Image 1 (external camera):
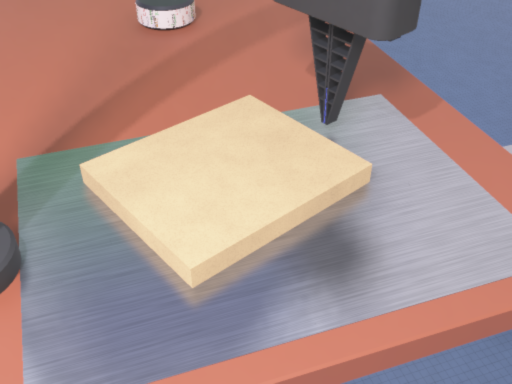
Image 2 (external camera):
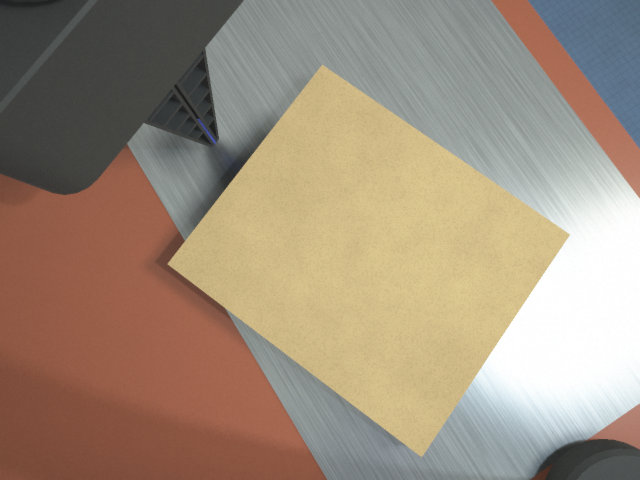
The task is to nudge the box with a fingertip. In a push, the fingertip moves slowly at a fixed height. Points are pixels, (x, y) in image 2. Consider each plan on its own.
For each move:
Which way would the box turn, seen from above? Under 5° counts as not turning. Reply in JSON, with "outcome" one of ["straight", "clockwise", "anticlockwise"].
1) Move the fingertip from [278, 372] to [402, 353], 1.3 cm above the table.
{"outcome": "anticlockwise"}
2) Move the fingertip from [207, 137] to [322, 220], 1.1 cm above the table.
{"outcome": "straight"}
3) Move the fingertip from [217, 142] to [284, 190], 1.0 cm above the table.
{"outcome": "straight"}
